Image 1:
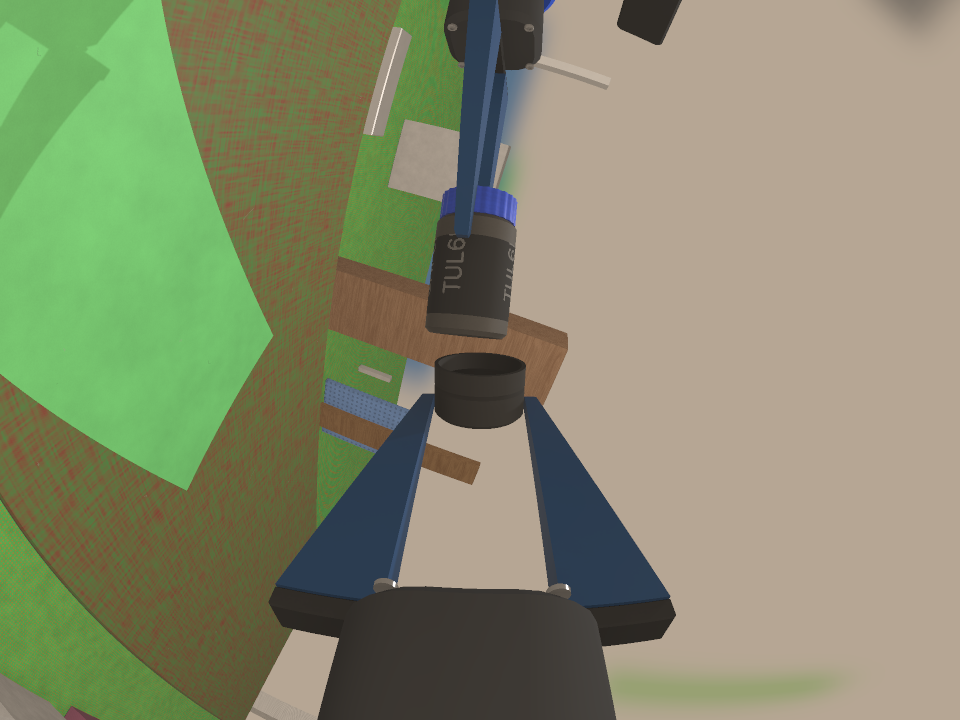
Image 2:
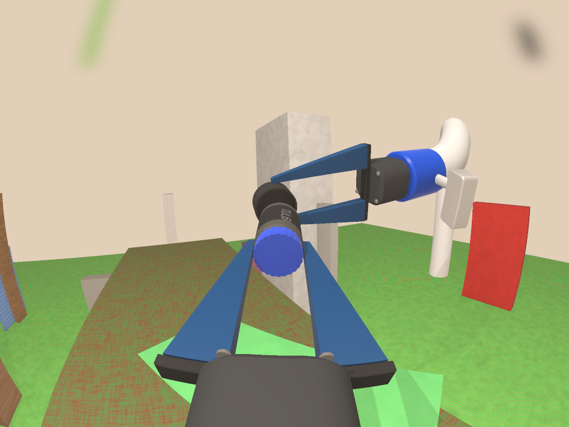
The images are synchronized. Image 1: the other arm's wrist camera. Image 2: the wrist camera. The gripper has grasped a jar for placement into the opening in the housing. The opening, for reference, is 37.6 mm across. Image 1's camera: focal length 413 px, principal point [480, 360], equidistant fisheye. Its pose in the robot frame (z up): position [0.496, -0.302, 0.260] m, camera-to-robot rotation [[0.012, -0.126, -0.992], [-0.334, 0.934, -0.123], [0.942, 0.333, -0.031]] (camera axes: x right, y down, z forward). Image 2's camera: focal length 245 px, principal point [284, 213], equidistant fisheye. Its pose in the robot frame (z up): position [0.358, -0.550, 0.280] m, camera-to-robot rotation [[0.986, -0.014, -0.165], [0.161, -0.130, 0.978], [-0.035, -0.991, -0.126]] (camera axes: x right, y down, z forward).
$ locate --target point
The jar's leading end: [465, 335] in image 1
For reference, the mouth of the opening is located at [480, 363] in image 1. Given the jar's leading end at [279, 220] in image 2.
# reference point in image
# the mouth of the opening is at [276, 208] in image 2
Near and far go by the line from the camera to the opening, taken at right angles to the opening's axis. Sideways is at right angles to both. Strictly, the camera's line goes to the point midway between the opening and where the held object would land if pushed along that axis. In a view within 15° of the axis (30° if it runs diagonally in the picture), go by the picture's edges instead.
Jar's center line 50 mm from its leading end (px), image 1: [476, 226]
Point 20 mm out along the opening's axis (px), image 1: [481, 319]
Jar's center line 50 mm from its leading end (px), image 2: [278, 246]
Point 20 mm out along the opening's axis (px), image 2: [281, 217]
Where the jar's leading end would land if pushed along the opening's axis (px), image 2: [276, 215]
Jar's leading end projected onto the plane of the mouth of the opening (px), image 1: [464, 362]

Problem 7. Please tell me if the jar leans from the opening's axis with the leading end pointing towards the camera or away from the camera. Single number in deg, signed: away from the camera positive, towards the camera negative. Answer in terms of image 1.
-13

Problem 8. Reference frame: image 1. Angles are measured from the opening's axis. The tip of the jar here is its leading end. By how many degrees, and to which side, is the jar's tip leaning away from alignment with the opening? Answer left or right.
4 degrees, left

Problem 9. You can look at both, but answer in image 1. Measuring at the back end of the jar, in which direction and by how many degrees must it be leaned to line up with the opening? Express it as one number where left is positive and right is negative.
+4°
